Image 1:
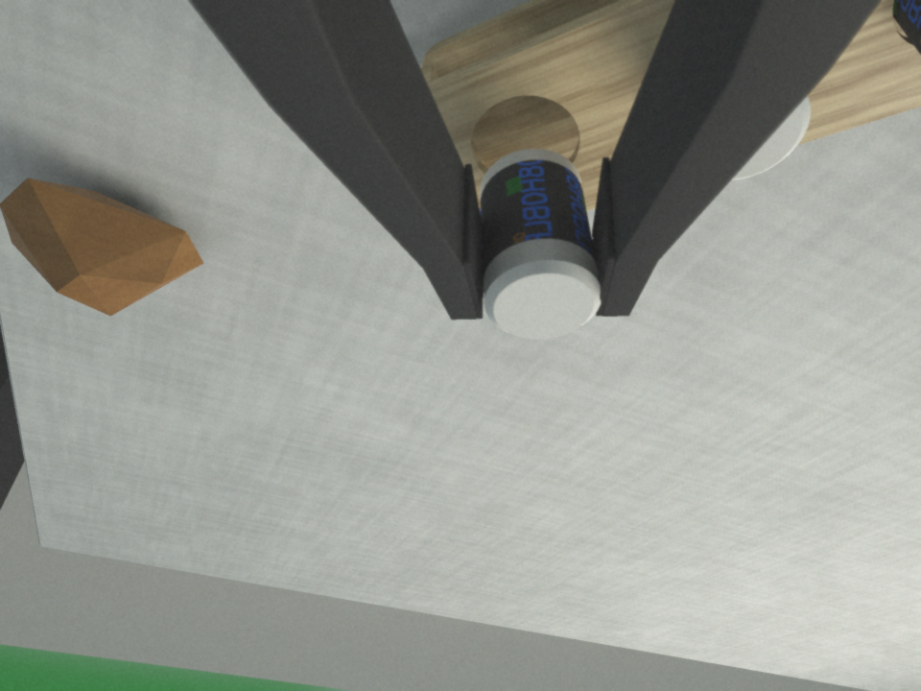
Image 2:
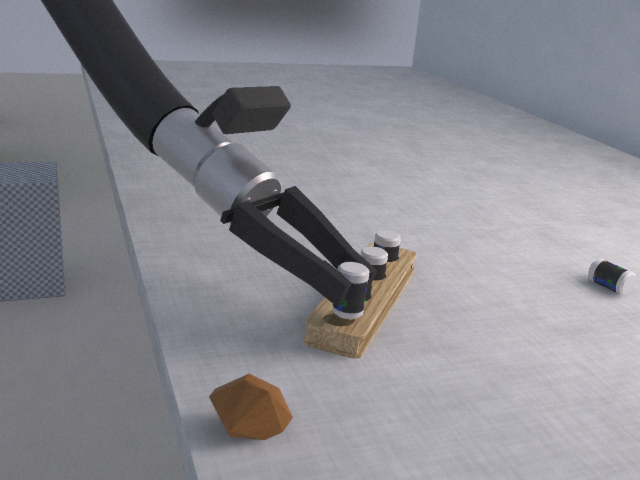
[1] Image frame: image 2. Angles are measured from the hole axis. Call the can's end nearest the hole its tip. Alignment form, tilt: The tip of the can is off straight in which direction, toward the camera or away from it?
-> The tip is off straight by 2° toward the camera.

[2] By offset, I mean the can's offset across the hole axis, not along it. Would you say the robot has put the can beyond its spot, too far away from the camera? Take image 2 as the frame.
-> No

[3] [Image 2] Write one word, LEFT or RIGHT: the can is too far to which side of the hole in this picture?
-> RIGHT

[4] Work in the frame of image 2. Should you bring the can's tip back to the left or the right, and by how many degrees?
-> The right, 2°

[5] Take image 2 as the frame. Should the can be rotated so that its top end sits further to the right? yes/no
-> no
